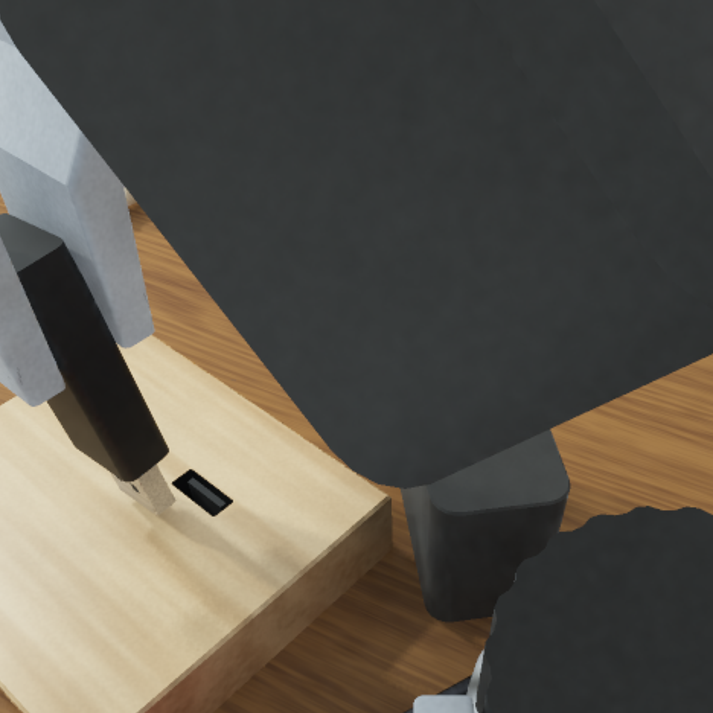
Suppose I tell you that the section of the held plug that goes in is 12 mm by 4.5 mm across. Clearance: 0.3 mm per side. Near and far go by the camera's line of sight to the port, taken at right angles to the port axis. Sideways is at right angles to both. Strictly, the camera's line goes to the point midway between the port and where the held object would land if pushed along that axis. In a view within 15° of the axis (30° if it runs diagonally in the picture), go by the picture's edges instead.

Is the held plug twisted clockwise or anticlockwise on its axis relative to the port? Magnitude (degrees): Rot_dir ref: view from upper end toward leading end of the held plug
1° anticlockwise

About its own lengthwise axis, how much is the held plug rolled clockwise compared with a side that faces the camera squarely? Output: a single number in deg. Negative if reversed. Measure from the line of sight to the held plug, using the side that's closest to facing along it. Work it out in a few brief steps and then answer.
Across its leading end, its midline runs from [138, 503] to [157, 488]
Square to the camera, that would run from [136, 501] to [159, 490]
So it's rolled about 18° anticlockwise
Answer: -18

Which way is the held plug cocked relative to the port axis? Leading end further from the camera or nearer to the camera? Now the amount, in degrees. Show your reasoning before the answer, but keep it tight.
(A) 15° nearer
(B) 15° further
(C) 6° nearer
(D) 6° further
If it were straight, the held plug would be seen about 43° from end-on
It's seen about 49° from end-on
Its upper end leans 49 - 43 = 6° further from the camera, so its leading end points nearer to the camera
Answer: C

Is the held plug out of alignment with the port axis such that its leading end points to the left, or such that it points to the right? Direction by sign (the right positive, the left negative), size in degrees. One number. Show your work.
Leading end at [148, 495]
50 mm back along its center line: [12, 254]
If it were straight, that would be at [58, 259]
The difference has a component of 43.4 px to the left
At about 7.65 px/mm, that's 43.4 / 7.65 = 5.7 mm
Its upper end leans asin(5.7 / 50) = 7° that way, so its leading end points to the right
Answer: +7

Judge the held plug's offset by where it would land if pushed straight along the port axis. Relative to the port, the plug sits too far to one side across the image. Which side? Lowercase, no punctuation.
left

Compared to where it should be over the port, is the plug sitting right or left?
left

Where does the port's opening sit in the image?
[202, 492]

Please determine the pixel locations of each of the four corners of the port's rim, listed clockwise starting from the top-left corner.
[170, 483], [191, 468], [234, 501], [213, 517]

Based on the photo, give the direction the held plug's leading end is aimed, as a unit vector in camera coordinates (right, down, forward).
[0.16, 0.64, 0.75]

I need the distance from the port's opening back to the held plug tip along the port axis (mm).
3.1

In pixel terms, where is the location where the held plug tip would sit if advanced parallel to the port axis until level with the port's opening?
[152, 506]
